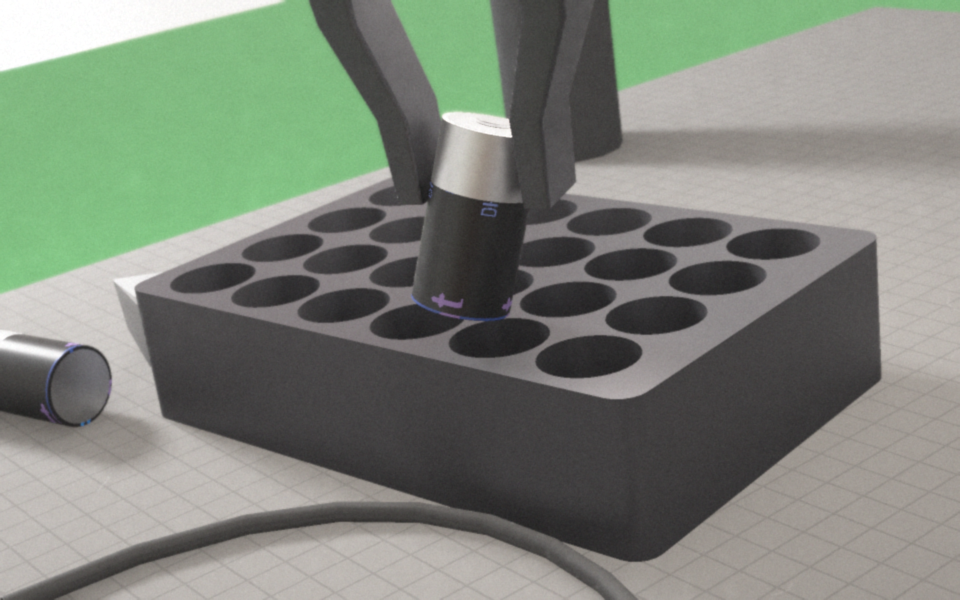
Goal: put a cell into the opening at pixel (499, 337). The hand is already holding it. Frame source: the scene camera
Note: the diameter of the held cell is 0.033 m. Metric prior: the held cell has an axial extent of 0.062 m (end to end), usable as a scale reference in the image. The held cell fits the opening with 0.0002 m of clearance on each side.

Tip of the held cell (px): [460, 304]
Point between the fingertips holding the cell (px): [486, 192]
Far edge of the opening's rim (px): [496, 319]
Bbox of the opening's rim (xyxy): [448, 317, 550, 358]
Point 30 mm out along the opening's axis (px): [487, 250]
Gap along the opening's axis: 9.1 mm
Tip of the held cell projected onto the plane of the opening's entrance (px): [464, 330]
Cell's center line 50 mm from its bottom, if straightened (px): [440, 159]
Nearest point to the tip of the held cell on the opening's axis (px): [495, 311]
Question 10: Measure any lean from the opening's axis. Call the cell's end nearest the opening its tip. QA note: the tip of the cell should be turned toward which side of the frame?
Right
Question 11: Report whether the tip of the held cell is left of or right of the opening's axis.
Left
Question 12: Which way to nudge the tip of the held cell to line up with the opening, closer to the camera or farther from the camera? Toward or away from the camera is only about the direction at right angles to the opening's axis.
Closer
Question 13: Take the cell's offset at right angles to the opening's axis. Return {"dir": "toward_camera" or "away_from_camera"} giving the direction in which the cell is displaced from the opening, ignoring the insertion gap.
{"dir": "away_from_camera"}
